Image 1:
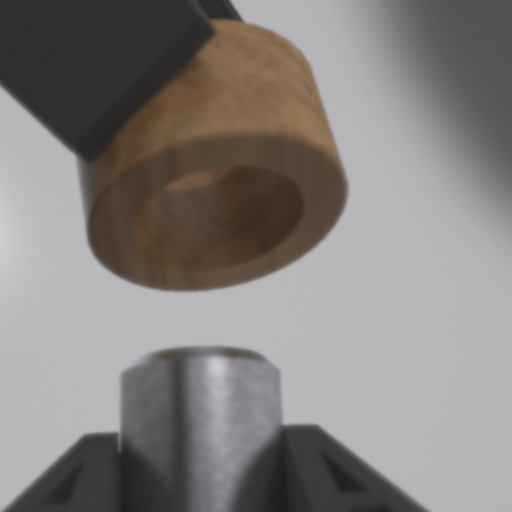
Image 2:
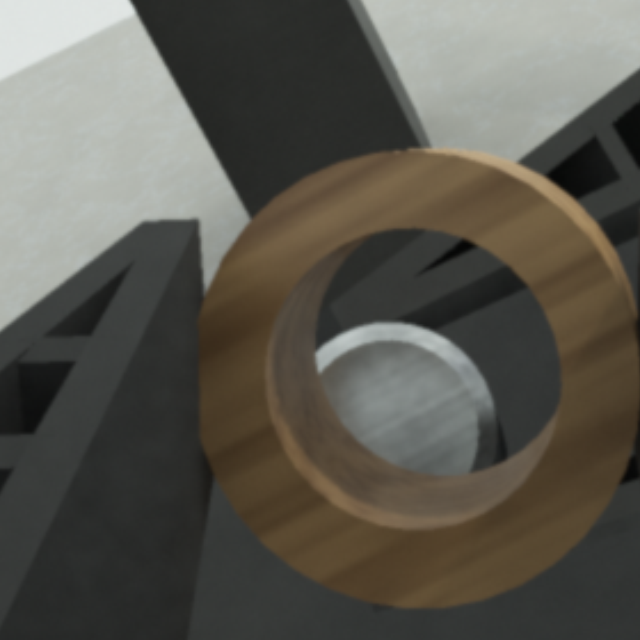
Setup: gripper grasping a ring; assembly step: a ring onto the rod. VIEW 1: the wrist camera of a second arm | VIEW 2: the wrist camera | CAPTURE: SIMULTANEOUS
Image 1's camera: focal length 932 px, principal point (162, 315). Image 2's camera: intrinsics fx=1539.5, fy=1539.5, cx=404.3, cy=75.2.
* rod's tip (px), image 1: (199, 361)
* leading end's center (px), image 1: (218, 222)
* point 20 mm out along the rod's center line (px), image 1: (192, 154)
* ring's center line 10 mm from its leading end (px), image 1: (198, 134)
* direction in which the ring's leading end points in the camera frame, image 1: [0.16, 0.86, -0.49]
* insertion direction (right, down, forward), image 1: [0.02, 0.96, -0.27]
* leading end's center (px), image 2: (442, 344)
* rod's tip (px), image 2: (388, 430)
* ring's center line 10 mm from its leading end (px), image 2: (417, 371)
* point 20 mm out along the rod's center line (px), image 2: (379, 407)
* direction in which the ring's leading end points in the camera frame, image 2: [0.15, 0.04, 0.99]
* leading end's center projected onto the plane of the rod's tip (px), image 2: (440, 364)
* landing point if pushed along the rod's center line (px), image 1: (223, 347)

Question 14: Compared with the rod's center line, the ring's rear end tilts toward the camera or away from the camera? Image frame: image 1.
away

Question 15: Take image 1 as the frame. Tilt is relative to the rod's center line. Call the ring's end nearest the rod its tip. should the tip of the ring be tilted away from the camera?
yes

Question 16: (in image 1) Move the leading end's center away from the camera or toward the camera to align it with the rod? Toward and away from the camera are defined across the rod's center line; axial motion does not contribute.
away

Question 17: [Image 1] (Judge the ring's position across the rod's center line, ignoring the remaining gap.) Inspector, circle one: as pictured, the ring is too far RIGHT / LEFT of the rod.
Right

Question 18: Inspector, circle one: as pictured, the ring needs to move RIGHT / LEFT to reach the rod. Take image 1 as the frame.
Left

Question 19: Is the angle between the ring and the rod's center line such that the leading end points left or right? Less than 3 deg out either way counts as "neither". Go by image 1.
right

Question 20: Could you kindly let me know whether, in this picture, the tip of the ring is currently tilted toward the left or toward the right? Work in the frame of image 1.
The tip is tilted toward the right.

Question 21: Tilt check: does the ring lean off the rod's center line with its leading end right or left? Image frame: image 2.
right

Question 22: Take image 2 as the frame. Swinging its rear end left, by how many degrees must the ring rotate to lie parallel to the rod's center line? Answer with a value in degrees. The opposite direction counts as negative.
-8

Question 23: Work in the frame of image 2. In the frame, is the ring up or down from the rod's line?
It's up from the line in the frame.
